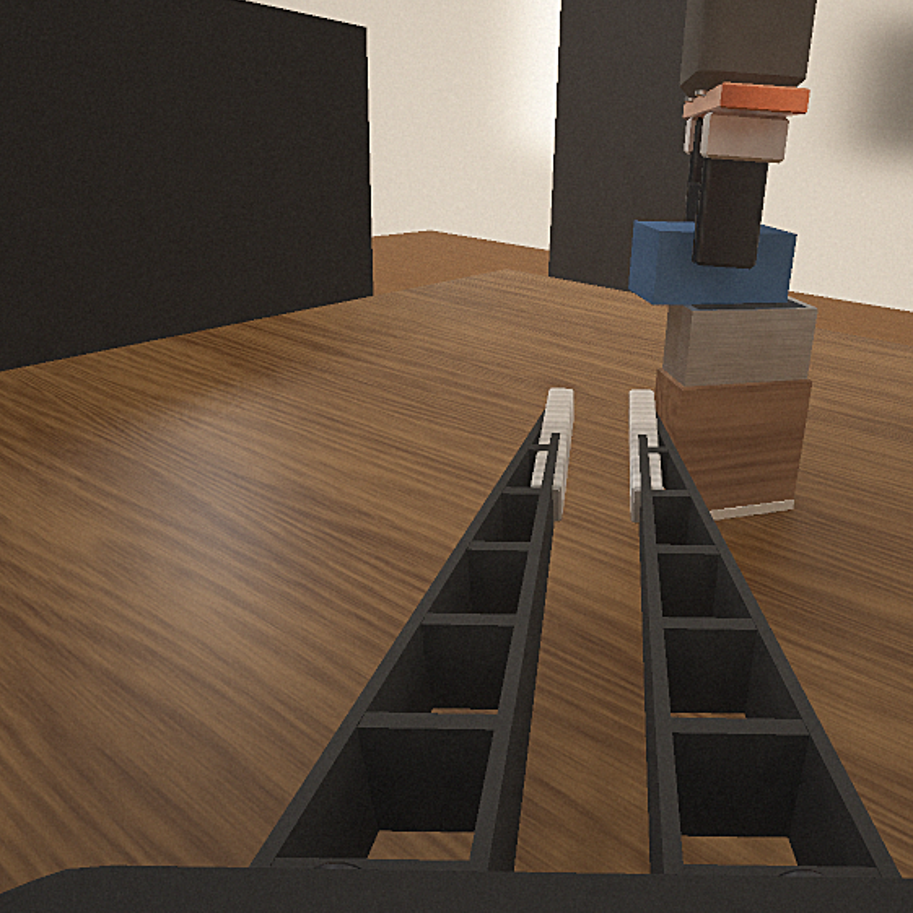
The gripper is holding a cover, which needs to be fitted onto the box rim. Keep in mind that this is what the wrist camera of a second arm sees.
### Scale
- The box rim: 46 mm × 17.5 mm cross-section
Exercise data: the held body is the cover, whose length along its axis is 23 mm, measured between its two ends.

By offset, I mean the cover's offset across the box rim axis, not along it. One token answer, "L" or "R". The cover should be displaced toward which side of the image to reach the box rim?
R
